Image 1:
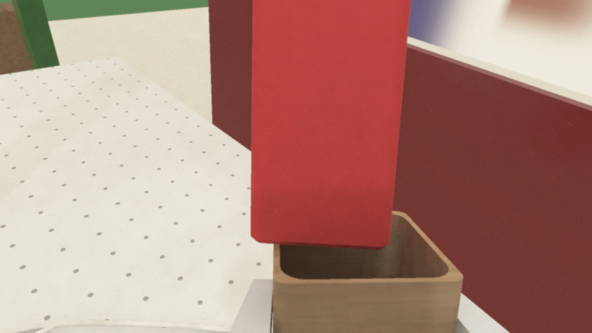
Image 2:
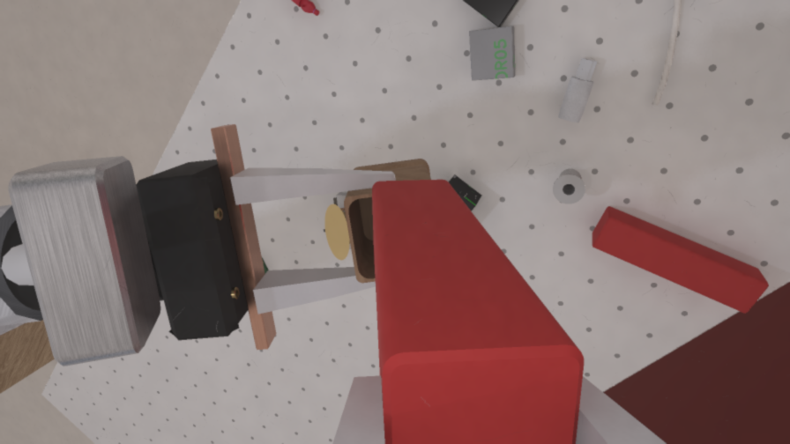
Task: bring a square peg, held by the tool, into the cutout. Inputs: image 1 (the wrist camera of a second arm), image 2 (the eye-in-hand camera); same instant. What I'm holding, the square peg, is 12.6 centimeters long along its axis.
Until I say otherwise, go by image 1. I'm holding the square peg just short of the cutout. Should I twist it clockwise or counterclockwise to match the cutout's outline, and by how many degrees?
Counterclockwise, 7 degrees.
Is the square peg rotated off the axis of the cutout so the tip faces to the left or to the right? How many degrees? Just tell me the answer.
left, 1 degree
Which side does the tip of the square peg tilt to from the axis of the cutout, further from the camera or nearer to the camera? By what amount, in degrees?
nearer, 3 degrees
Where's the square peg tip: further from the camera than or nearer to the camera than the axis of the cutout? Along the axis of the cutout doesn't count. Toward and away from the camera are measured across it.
further
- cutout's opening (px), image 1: [352, 239]
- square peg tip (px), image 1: [319, 223]
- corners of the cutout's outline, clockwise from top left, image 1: [278, 213], [400, 212], [458, 277], [280, 280]
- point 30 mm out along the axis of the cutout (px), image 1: [360, 110]
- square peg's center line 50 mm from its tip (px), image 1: [329, 12]
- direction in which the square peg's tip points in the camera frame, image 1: [-0.04, 0.98, 0.20]
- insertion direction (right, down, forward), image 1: [-0.02, 0.97, 0.24]
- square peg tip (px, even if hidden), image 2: [411, 217]
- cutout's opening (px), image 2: [395, 235]
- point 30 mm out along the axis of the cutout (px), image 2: [396, 261]
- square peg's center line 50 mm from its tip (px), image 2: [425, 262]
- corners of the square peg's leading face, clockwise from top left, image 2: [374, 183], [446, 181], [445, 249], [376, 251]
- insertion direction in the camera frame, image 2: [-0.02, -0.27, 0.96]
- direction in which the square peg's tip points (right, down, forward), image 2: [-0.07, -0.28, 0.96]
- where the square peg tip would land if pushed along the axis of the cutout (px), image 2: [411, 216]
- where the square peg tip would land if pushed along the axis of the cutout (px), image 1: [319, 227]
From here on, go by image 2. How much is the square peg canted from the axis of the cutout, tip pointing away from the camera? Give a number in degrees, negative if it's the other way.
-1
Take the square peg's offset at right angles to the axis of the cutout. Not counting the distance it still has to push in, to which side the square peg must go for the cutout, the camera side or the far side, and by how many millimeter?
To the far side, 7.3 mm.
